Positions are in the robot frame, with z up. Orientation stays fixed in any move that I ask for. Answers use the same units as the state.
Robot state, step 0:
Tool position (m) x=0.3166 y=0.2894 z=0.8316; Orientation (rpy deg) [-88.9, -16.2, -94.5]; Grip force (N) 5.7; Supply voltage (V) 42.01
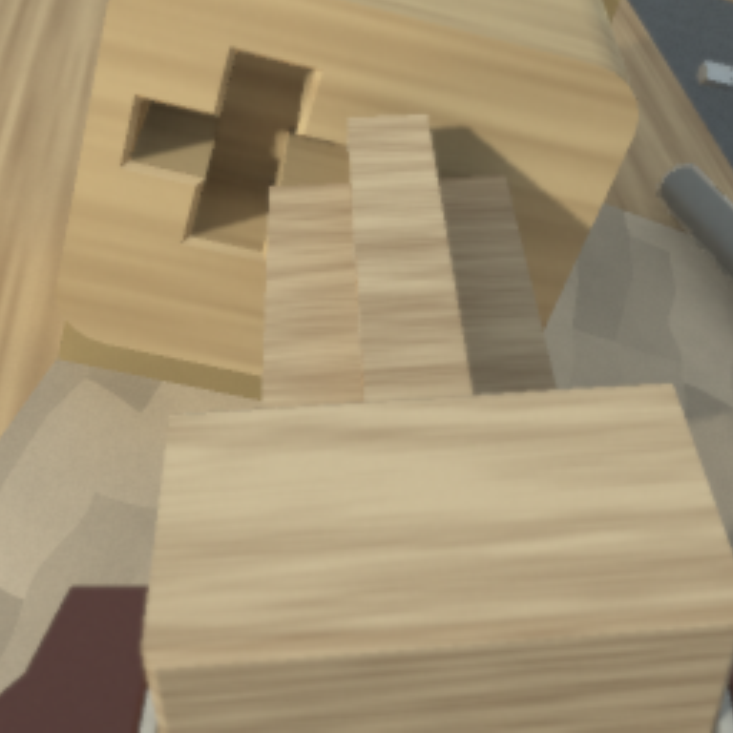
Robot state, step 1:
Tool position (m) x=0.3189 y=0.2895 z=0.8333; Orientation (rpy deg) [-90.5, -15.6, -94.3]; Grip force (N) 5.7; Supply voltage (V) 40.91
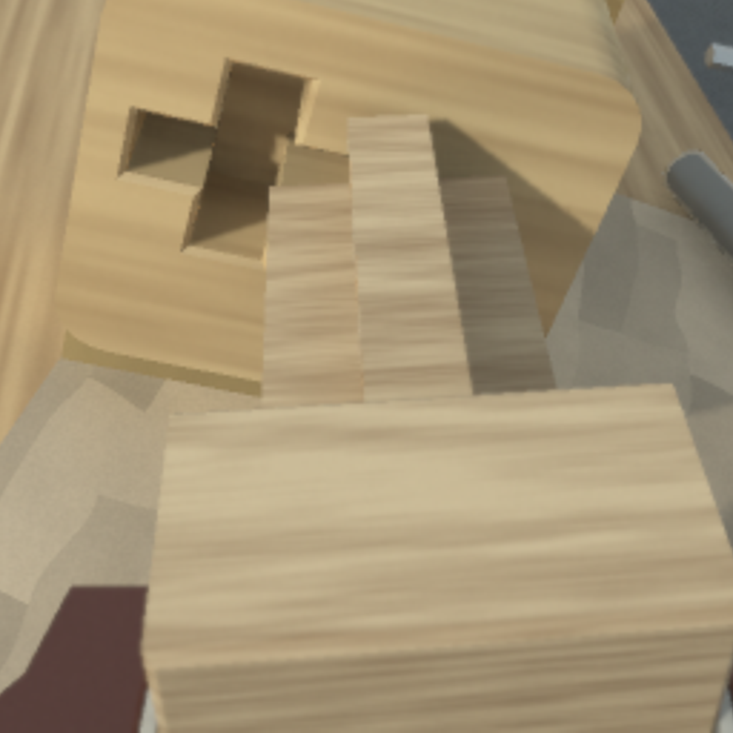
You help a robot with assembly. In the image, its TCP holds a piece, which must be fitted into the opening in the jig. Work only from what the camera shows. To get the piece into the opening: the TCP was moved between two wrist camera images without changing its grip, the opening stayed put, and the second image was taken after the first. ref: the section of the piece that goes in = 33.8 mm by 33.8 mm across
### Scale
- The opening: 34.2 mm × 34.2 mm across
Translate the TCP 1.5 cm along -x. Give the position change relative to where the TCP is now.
x=-0.0150 y=0.0000 z=0.0000
